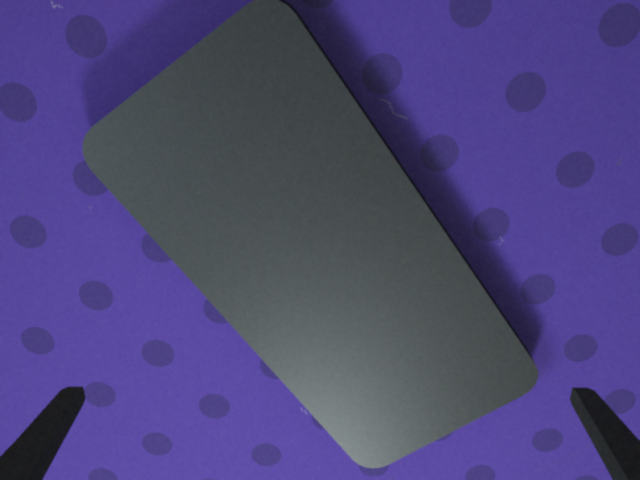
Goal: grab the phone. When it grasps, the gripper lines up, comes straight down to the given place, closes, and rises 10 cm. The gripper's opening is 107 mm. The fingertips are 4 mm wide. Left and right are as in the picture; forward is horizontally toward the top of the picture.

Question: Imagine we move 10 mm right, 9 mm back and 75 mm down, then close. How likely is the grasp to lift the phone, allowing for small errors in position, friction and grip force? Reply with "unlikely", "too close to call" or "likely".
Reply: unlikely

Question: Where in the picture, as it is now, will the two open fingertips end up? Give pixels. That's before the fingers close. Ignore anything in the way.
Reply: (198, 272) and (514, 272)

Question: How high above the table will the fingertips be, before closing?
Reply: 6 mm
